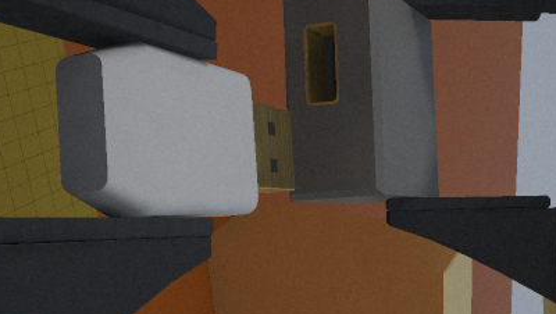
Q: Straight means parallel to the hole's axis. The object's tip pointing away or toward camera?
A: away

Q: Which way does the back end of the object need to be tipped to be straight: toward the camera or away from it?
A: The back end needs to be tipped away from the camera.

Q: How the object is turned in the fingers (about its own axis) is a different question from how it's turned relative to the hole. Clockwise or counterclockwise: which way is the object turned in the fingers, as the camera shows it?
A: counterclockwise

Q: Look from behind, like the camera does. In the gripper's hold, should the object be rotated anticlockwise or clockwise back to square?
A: It should be rotated clockwise by 5 degrees.

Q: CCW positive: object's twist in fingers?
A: +5°

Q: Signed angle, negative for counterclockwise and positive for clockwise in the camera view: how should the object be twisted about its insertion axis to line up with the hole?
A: 2°

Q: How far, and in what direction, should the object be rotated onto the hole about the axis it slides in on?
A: 2 degrees clockwise

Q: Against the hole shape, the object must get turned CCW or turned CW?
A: CW

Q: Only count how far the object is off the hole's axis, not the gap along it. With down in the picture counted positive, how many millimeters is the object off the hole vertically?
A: 15 mm

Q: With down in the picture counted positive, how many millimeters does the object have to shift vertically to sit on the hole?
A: -15 mm

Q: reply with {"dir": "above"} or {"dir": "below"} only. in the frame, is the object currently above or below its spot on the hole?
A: {"dir": "below"}
